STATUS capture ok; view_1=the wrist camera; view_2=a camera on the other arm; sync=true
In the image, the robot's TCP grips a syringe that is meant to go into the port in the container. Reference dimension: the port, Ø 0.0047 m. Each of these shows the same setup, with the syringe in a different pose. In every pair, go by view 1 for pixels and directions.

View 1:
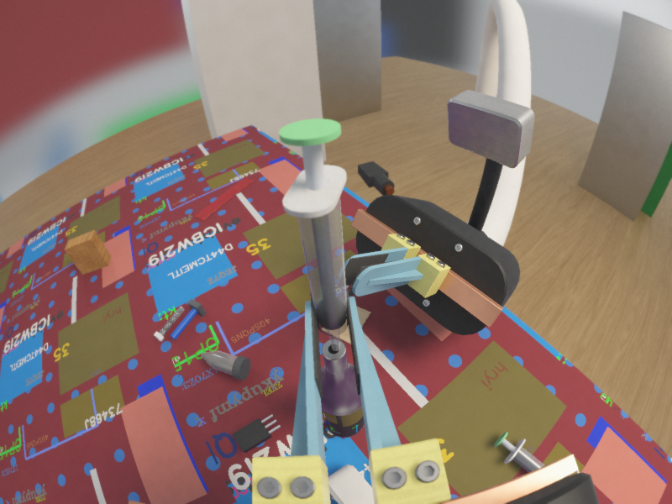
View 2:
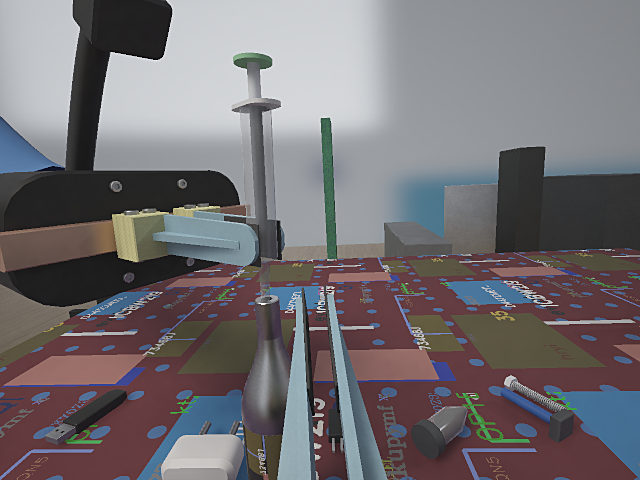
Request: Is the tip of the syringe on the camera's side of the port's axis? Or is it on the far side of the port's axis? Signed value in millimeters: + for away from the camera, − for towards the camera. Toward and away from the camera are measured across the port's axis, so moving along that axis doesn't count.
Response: +0.4
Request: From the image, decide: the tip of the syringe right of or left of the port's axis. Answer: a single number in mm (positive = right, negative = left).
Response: +1.1
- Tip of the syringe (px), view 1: x=336, y=347
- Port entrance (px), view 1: x=333, y=349
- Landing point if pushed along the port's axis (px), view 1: x=336, y=347
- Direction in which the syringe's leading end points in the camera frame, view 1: [0.06, 0.74, 0.67]

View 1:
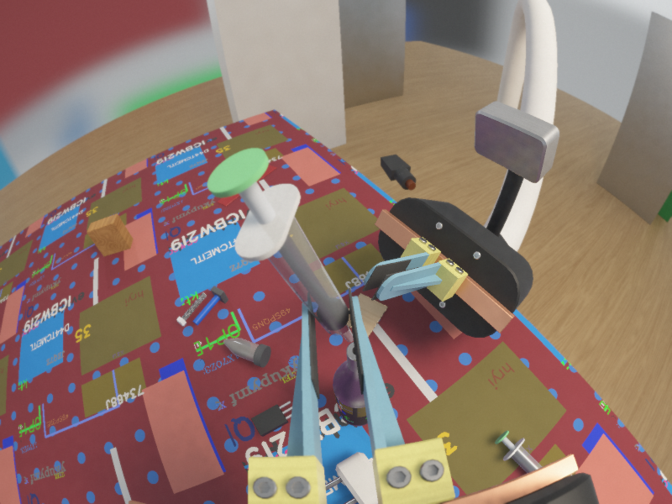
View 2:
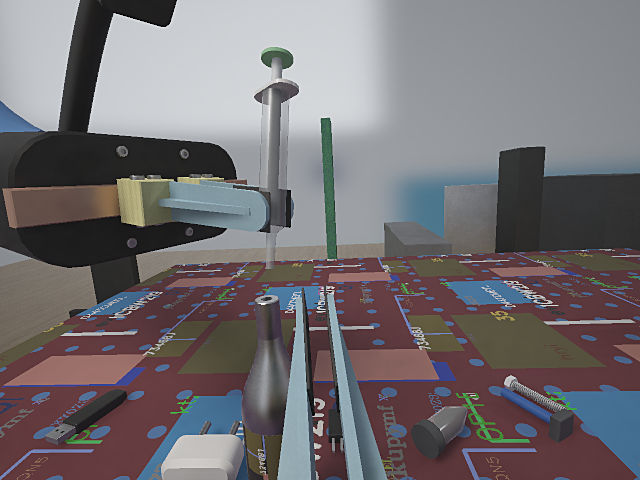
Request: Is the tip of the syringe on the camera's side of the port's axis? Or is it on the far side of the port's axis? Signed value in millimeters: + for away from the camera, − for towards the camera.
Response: +0.4
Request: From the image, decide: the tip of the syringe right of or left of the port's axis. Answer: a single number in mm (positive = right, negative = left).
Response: -2.9
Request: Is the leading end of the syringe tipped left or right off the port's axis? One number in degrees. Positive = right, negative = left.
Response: +13.5
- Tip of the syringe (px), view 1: x=350, y=338
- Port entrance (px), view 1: x=357, y=350
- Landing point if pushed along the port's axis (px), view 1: x=351, y=350
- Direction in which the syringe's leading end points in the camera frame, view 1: [0.28, 0.59, 0.75]
